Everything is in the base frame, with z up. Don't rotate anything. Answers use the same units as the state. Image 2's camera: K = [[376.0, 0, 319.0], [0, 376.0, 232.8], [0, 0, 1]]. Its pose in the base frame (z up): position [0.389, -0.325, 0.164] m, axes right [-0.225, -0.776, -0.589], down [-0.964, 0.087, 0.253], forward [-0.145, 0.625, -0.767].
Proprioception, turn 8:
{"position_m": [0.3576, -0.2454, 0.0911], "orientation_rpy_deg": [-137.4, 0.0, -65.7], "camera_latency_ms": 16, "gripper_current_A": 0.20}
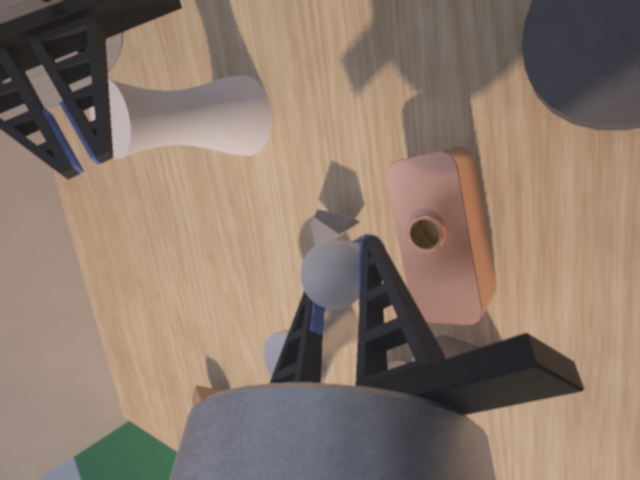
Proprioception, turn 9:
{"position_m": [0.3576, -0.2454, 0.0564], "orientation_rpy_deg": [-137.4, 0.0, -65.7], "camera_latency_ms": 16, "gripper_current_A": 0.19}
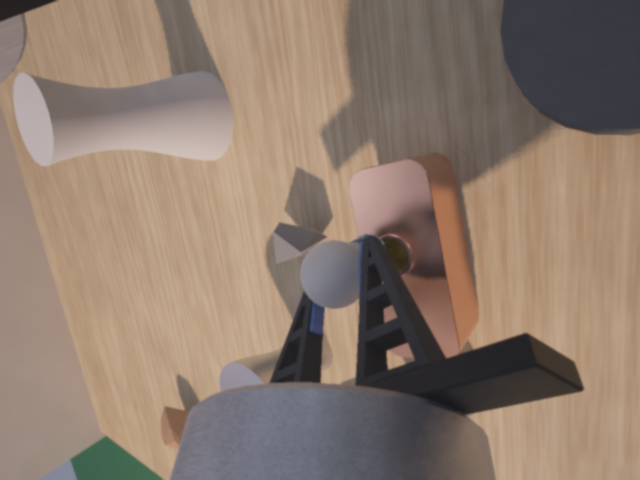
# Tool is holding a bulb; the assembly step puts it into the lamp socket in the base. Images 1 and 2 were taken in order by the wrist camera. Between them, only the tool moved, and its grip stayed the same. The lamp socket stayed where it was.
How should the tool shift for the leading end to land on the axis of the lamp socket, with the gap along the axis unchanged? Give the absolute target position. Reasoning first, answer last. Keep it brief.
Now at [0.3576, -0.2454, 0.0564]
Move by [-0.0045, -0.0069, 0.0000]
x: 0.3576 - 0.0045 = 0.3531
y: -0.2454 - 0.0069 = -0.2523
z: 0.0564 + 0.0000 = 0.0564
Answer: [0.3531, -0.2523, 0.0564]
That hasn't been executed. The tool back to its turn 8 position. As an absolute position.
[0.3576, -0.2454, 0.0911]
